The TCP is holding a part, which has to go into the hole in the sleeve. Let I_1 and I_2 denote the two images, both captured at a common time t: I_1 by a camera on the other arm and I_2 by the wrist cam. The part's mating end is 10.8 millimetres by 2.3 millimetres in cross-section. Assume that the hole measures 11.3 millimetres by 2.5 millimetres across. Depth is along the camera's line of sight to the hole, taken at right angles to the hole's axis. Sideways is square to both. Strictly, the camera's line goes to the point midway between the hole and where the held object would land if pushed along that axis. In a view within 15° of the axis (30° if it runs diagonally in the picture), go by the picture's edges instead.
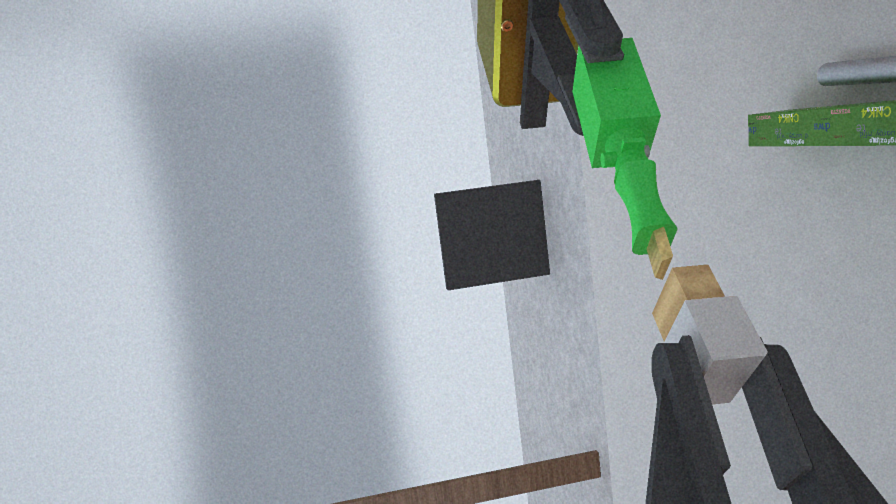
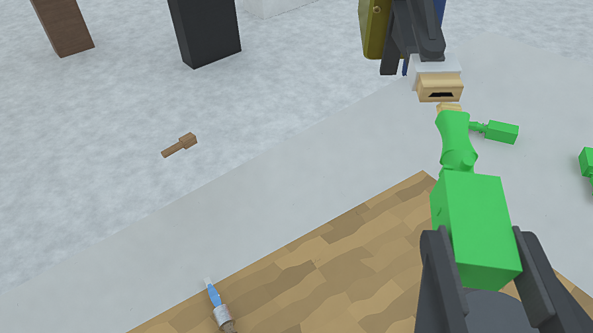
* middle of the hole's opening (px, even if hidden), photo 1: x=678, y=289
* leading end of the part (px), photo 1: x=663, y=269
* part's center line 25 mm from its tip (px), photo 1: x=639, y=189
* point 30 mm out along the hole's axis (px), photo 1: x=636, y=199
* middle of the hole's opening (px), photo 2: x=441, y=94
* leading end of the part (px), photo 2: x=449, y=104
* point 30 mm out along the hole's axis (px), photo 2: x=459, y=143
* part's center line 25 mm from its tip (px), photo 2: x=457, y=149
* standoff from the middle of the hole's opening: 8 mm
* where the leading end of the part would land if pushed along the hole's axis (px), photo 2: x=445, y=93
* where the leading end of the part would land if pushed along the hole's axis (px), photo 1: x=674, y=294
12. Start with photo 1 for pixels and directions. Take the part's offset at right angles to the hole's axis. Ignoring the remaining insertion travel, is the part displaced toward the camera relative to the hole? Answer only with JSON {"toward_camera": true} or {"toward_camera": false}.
{"toward_camera": false}
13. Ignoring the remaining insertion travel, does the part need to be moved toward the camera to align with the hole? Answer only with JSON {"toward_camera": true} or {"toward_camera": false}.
{"toward_camera": true}
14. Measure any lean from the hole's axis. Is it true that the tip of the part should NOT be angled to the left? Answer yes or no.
yes
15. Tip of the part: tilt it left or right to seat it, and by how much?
Right by 6°
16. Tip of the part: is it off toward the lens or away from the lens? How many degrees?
Away from the lens, 4°
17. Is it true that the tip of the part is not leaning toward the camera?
Yes
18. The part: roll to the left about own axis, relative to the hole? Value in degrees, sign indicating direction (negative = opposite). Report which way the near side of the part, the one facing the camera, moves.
5
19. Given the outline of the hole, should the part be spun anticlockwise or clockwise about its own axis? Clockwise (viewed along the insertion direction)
anticlockwise
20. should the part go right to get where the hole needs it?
yes
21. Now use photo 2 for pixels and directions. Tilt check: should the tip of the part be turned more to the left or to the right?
left
